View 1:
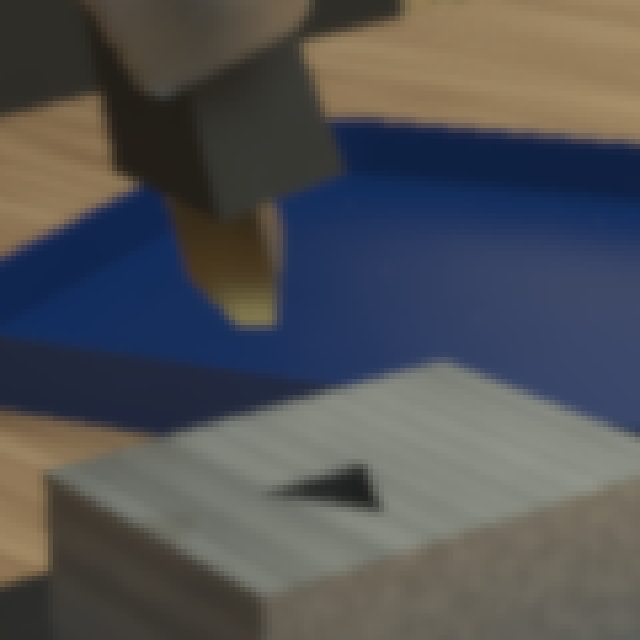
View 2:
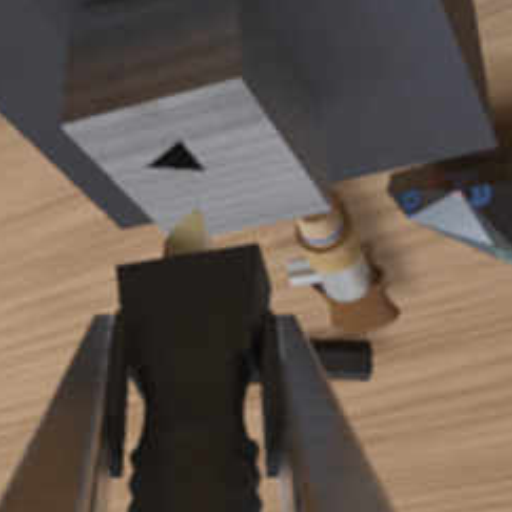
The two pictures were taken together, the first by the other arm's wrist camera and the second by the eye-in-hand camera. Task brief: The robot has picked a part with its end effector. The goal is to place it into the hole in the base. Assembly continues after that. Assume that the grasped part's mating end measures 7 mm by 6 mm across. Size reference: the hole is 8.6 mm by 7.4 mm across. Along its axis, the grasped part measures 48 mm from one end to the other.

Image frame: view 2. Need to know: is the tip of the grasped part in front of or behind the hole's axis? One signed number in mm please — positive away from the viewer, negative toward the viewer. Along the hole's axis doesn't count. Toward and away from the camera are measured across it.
-4
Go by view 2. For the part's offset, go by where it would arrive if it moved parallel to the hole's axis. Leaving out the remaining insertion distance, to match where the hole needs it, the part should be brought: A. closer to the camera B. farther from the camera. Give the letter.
B
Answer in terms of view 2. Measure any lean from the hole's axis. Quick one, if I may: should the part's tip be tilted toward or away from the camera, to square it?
Toward
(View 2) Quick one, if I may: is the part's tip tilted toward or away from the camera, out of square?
Away
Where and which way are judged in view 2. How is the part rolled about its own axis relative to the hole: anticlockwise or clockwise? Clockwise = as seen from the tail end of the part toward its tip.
Clockwise
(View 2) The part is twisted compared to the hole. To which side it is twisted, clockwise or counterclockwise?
Clockwise
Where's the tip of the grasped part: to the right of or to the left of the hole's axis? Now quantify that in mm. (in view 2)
2 mm right
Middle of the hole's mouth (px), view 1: (336, 489)
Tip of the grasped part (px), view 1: (263, 318)
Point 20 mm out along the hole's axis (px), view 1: (334, 187)
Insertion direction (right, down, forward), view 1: [0.04, 0.92, 0.40]
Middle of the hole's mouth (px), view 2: (177, 159)
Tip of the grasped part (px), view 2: (194, 215)
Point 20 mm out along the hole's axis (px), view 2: (174, 293)
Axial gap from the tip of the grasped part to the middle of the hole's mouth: 11 mm
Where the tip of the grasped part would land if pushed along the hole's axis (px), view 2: (195, 142)
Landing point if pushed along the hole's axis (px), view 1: (266, 481)
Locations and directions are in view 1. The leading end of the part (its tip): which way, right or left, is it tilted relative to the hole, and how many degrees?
Right, 13°
